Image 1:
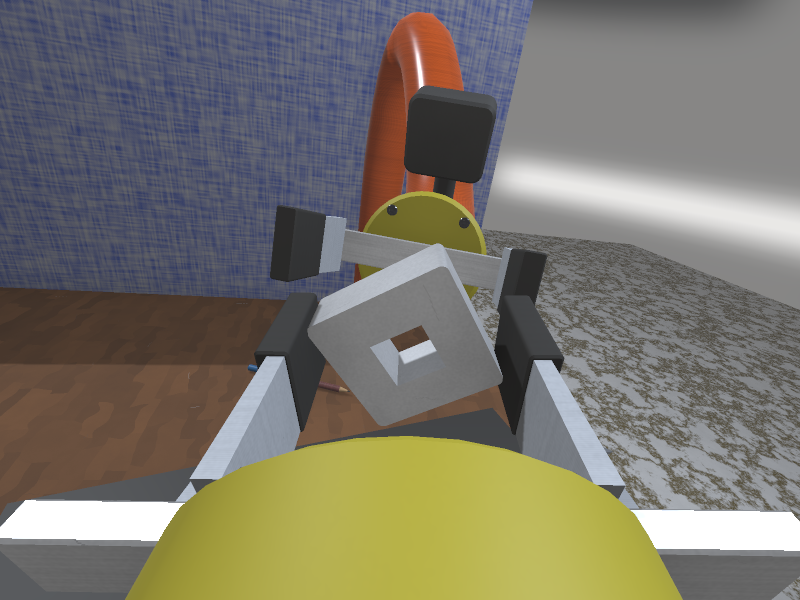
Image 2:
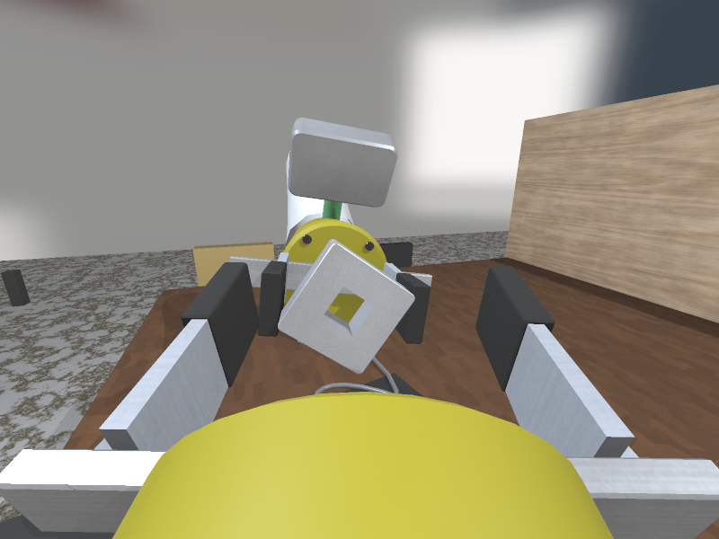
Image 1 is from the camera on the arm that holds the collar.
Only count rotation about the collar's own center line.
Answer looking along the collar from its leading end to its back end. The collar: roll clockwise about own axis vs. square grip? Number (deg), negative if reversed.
+28

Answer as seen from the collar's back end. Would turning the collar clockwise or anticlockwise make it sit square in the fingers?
clockwise
